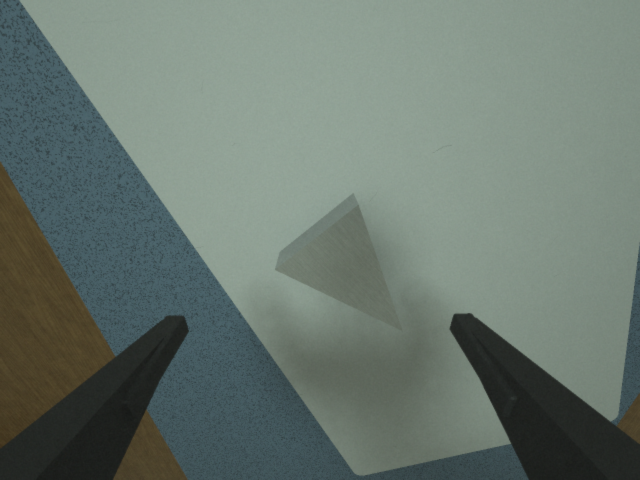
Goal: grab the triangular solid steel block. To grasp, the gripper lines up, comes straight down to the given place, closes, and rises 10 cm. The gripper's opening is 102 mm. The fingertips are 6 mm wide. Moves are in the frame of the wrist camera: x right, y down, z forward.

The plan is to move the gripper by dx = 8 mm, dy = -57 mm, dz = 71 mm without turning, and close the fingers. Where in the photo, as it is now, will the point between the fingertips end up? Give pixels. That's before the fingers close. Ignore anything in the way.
(332, 202)

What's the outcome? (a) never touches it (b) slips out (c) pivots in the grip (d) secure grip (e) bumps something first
b

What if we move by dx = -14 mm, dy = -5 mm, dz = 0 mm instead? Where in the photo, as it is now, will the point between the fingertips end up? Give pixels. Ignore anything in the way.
(284, 309)

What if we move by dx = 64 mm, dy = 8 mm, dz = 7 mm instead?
(474, 337)
